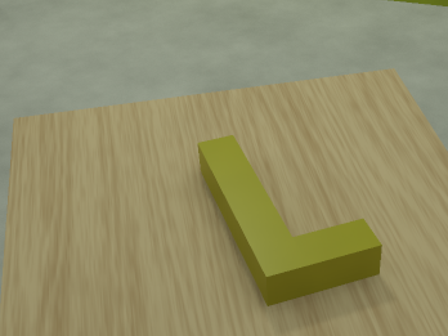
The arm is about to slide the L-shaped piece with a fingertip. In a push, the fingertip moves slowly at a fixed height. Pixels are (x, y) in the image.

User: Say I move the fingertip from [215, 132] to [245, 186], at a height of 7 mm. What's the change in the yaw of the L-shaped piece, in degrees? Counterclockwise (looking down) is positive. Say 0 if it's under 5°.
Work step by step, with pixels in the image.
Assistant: In the image, it goes mostly down.
The center of mass is at [269, 223]. Projected to the push's height, it's at [269, 229].
The push's line passes through the center of mass.
Pushing down, through the center of mass, slides it with almost no turn.
Answer: 0
